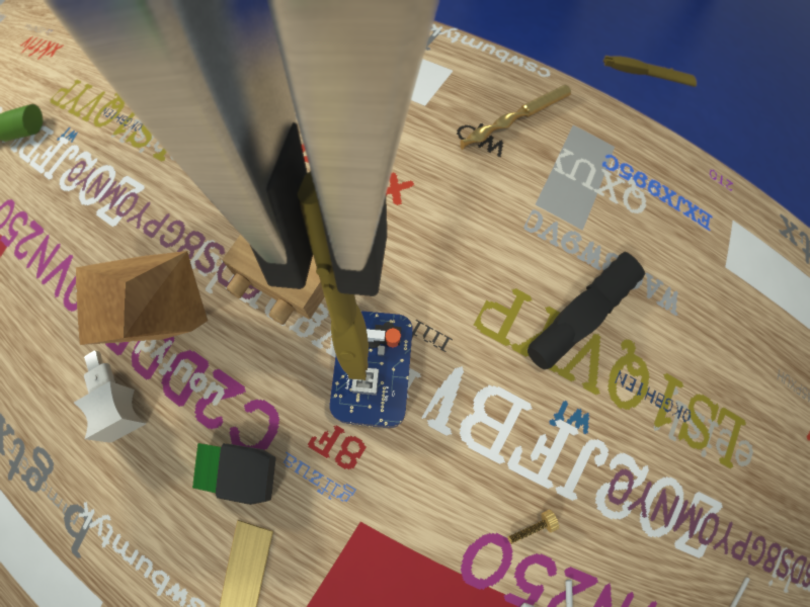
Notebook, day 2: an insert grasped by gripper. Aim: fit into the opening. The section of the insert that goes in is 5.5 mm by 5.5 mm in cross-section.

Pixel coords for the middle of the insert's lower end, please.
(358, 372)
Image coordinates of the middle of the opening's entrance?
(364, 379)
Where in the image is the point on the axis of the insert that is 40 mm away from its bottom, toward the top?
(340, 297)
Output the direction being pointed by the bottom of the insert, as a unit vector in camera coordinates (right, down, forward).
[0.04, 0.60, 0.80]
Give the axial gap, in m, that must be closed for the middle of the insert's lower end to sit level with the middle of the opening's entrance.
Hard to tell when looking along the axis: roughly 0.022 to 0.041 m. A side view would help.
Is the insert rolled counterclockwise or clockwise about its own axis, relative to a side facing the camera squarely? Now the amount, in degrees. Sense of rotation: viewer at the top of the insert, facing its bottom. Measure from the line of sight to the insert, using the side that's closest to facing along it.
clockwise, 20.9 degrees
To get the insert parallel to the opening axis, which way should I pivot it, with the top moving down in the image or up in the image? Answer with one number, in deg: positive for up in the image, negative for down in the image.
-17.1
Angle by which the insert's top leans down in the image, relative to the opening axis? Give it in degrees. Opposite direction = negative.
-17.1
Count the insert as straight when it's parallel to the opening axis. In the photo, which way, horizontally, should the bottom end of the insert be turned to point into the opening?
Left
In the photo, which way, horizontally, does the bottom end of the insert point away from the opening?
Right
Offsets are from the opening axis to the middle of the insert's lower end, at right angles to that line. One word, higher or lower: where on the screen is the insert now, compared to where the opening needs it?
lower
